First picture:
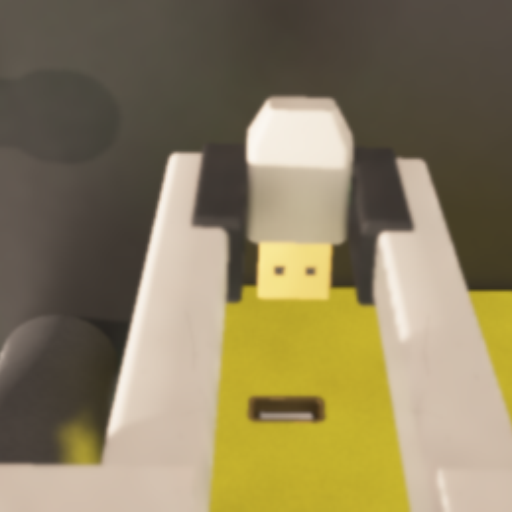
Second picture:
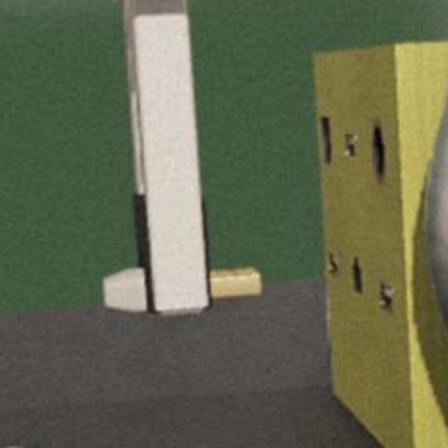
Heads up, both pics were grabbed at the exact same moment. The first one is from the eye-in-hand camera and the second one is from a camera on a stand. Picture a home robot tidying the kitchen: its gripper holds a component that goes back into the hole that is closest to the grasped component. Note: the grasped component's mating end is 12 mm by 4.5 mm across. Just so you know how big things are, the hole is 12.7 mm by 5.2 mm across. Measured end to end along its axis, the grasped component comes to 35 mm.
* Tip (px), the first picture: [293, 291]
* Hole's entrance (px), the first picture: [286, 409]
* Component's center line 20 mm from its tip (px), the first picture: [298, 188]
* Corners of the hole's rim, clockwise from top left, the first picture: [253, 399], [319, 399], [320, 419], [252, 418]
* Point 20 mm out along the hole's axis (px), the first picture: [290, 320]
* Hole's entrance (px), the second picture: [386, 297]
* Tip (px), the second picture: [257, 281]
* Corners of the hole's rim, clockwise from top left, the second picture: [380, 283], [391, 289], [392, 311], [381, 304]
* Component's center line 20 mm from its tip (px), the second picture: [171, 287]
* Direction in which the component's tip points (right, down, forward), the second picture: [0.98, -0.08, 0.19]
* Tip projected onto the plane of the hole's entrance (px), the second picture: [384, 271]
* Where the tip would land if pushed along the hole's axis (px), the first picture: [286, 433]
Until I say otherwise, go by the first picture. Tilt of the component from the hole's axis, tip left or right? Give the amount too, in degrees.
0°
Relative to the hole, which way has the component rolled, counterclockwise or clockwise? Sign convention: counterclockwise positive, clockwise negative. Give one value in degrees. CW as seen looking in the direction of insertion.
0
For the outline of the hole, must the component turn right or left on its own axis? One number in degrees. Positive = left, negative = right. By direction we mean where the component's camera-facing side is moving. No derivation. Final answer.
0
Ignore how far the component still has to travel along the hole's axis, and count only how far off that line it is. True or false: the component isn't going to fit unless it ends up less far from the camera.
False
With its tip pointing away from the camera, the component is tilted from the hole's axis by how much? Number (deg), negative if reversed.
0
